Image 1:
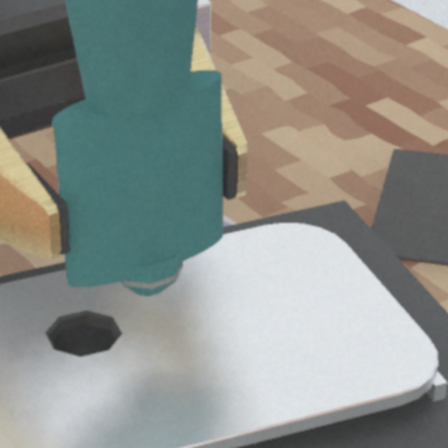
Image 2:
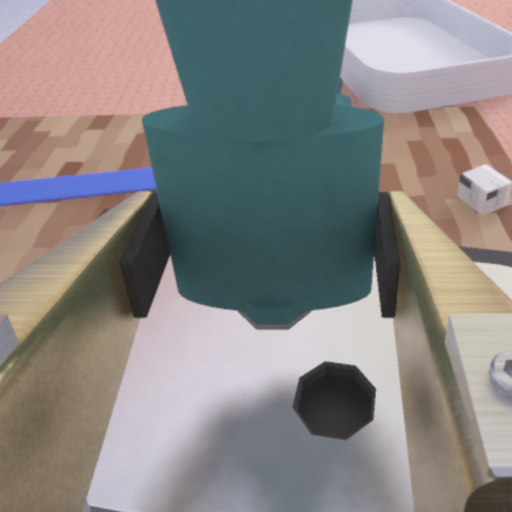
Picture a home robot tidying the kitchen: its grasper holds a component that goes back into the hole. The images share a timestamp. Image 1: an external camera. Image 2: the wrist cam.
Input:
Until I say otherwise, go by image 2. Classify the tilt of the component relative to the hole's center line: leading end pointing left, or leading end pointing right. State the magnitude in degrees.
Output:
0°
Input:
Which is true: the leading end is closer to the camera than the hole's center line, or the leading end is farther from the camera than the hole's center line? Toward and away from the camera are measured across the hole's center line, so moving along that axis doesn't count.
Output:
Farther
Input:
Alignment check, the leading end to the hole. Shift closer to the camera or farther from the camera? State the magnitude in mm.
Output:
Closer, 10.5 mm
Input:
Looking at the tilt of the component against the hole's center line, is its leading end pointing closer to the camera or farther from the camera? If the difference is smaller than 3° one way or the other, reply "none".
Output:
none
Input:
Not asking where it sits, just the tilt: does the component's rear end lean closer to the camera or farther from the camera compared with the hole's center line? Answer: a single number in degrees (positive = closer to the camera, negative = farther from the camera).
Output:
1
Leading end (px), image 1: [148, 288]
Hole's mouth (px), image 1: [83, 333]
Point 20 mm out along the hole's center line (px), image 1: [79, 264]
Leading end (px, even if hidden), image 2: [276, 315]
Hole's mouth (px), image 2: [334, 397]
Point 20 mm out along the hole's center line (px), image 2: [335, 336]
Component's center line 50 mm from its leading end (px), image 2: [263, 116]
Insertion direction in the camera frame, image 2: [0.00, 0.86, 0.52]
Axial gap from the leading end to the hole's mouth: 14.7 mm
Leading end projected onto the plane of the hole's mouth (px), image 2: [280, 358]
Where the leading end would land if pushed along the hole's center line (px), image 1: [149, 338]
